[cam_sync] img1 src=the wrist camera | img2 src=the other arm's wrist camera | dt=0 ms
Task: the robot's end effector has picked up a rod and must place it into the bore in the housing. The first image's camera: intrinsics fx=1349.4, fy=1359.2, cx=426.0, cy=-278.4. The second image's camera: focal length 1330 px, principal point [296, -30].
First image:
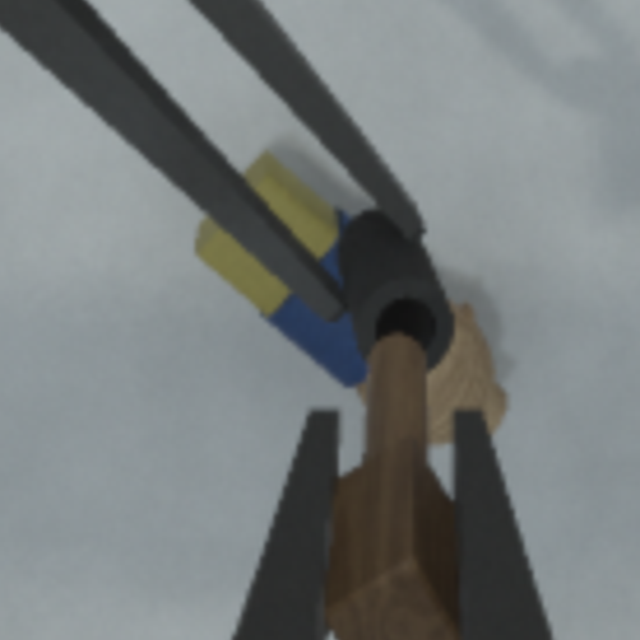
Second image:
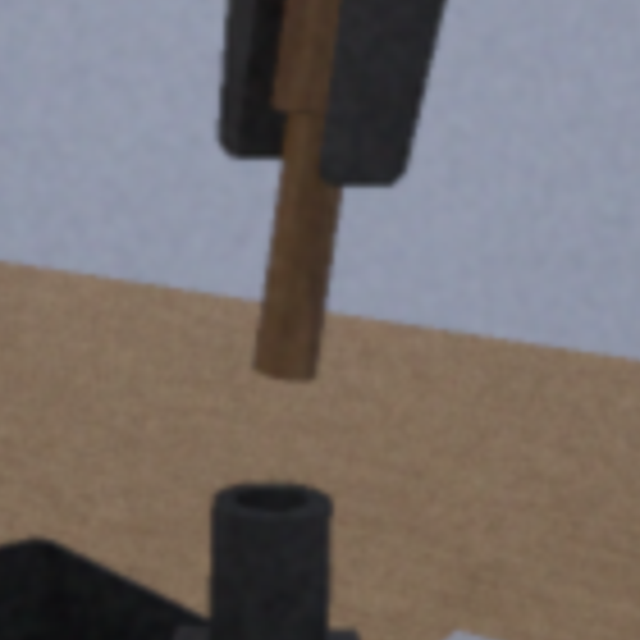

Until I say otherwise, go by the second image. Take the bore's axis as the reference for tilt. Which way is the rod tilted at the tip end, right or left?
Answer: Left
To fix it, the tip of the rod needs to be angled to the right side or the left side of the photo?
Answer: It needs to be angled to the right side.
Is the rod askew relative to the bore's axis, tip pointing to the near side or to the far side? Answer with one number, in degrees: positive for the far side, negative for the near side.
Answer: 5
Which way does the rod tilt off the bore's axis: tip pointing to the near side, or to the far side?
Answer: Far side
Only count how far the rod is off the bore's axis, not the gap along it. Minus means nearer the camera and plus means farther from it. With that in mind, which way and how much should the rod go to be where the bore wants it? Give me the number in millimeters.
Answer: +4.1 mm
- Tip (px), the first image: [397, 364]
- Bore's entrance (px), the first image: [405, 329]
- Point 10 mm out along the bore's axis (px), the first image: [415, 359]
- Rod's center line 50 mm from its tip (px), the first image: [394, 600]
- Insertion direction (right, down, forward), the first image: [-0.16, 0.02, 0.99]
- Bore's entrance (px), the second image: [272, 499]
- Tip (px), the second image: [284, 370]
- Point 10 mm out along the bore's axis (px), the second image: [274, 416]
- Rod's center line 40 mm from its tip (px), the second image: [331, 43]
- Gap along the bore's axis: 16.4 mm
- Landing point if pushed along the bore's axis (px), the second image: [280, 510]
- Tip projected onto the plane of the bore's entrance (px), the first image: [382, 314]
